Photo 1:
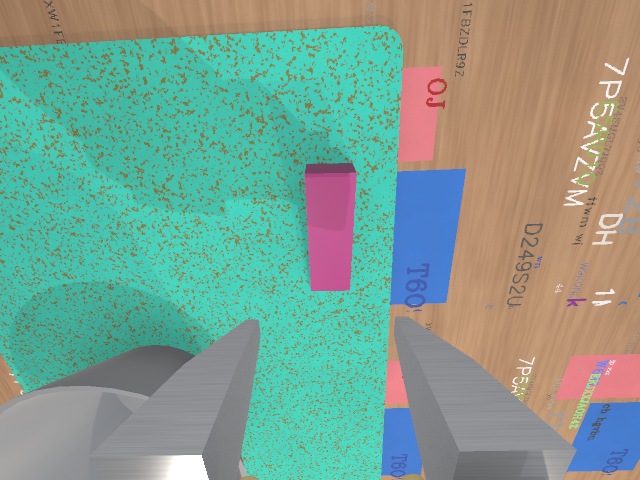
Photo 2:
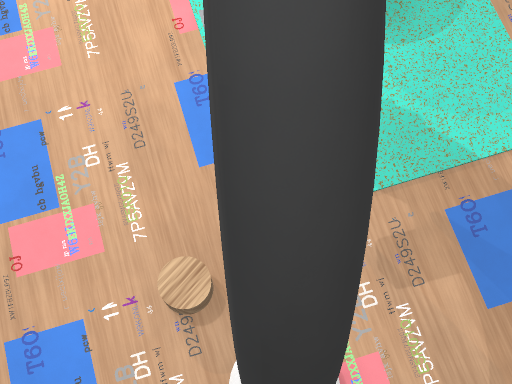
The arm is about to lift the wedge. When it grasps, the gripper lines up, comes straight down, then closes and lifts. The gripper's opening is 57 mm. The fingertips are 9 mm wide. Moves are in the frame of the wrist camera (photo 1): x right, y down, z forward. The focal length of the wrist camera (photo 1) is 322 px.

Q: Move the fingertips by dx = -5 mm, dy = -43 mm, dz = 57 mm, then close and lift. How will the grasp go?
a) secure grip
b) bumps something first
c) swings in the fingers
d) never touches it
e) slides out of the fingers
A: a

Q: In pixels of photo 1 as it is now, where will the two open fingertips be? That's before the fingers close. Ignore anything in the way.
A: [268, 229] and [363, 227]
